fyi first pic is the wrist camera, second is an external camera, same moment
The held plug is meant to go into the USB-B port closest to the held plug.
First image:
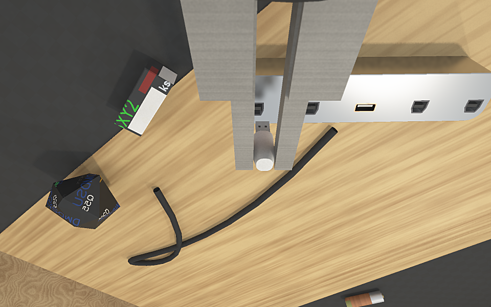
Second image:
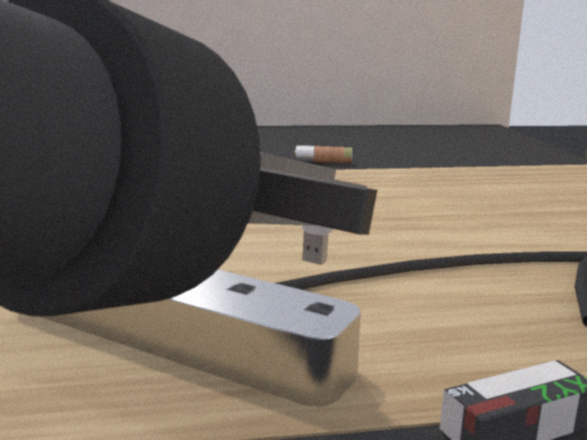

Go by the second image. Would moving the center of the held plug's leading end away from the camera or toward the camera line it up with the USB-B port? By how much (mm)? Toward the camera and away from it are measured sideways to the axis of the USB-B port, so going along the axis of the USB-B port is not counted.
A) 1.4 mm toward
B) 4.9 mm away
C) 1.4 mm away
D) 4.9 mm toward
A
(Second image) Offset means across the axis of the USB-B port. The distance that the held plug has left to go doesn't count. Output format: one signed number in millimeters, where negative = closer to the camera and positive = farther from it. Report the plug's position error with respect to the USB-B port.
1.4
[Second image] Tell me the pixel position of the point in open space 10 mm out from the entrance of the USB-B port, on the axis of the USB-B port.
[321, 284]
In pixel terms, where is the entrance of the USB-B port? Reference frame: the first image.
[255, 109]
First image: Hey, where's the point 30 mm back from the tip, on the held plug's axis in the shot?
[264, 159]
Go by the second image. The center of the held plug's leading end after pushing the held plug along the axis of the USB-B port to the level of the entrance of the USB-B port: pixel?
[314, 306]
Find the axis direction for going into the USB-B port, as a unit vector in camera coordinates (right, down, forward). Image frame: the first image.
[-0.03, -0.63, 0.78]
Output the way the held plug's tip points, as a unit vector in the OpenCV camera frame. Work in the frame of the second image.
[-0.05, 0.95, 0.32]
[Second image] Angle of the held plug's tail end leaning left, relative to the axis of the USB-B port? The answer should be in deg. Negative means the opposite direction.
-1
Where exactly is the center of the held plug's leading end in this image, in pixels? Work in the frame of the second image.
[316, 260]
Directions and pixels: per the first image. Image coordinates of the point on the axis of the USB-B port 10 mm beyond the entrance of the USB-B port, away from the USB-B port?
[256, 117]
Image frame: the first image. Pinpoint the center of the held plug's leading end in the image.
[262, 126]
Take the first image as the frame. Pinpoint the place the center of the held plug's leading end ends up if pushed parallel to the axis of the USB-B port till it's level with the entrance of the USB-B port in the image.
[260, 109]
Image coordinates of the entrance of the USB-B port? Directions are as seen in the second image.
[320, 308]
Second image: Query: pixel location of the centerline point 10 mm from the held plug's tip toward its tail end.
[317, 235]
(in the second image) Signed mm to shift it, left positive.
-2.4 mm
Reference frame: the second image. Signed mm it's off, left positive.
2.4 mm
